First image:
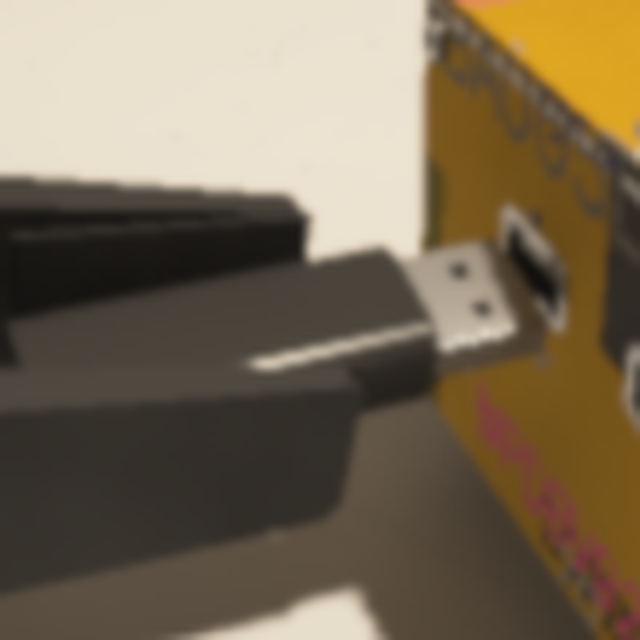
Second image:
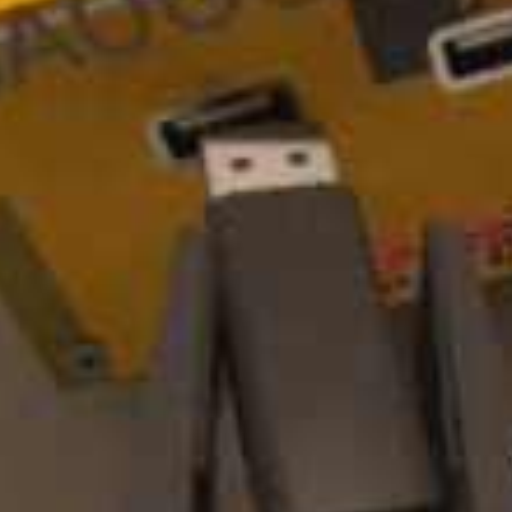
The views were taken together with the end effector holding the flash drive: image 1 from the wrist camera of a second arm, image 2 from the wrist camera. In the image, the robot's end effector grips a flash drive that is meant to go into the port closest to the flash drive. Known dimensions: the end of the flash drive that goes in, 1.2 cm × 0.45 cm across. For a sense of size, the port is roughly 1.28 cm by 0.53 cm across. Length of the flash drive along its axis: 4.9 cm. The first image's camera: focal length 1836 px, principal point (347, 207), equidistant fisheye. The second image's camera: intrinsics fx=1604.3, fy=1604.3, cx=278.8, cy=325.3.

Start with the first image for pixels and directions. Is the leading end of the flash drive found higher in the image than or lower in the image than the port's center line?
Lower
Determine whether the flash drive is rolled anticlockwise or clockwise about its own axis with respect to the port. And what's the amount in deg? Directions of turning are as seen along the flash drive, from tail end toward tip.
Clockwise, 17.0 degrees
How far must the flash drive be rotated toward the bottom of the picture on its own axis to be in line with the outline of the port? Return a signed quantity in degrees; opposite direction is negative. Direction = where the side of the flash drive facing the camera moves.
-17.0
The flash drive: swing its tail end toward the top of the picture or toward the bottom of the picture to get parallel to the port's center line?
Up
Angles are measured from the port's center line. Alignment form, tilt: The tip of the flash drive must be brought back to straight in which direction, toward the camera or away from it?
The tip must be brought back 3.7° toward the camera.
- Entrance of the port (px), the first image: (533, 267)
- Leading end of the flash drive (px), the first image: (520, 294)
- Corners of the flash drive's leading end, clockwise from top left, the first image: (497, 236), (552, 321), (543, 354), (489, 269)
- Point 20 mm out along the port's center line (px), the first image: (339, 300)
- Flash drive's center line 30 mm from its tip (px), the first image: (226, 360)
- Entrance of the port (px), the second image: (226, 124)
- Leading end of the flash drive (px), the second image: (260, 141)
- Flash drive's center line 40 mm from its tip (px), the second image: (335, 460)
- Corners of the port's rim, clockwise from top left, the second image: (155, 123), (280, 86), (296, 126), (173, 161)
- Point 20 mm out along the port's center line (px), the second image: (239, 270)
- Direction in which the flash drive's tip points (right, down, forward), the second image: [-0.16, -0.71, 0.68]
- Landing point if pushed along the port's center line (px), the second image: (258, 123)
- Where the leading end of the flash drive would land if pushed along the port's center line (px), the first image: (545, 290)
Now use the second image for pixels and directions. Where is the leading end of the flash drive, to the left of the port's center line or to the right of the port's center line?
Right
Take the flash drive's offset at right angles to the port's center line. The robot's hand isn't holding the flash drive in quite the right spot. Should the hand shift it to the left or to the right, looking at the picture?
It should shift it to the left.
